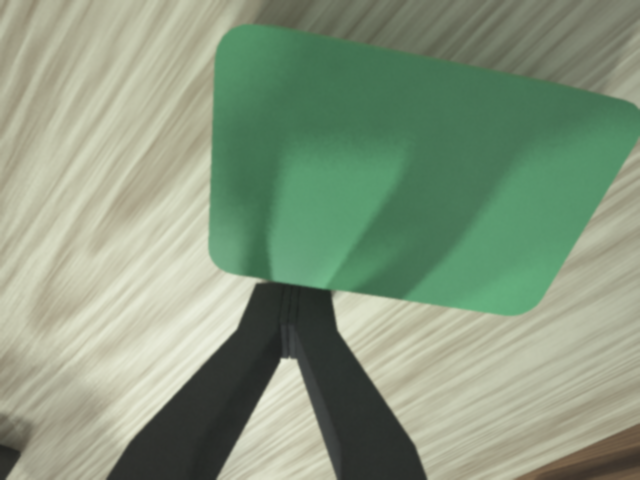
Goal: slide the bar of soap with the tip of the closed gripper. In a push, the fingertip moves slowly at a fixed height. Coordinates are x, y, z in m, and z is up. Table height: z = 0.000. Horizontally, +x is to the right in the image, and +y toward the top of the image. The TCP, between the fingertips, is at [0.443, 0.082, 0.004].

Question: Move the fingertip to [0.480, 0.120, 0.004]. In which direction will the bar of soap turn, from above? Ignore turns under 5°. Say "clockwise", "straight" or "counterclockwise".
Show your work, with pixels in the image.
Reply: The push goes from [293, 300] to [420, 195].
In the image, it goes mostly right.
The center of mass is at [395, 178]. Projected to the push's height, it's at [390, 167].
The push's line passes below the center of mass.
Pushing right, below the center of mass, turns it counterclockwise.
Answer: counterclockwise

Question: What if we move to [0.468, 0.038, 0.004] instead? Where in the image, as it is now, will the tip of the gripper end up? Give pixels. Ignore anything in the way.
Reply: [361, 389]

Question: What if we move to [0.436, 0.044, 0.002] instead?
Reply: [280, 371]
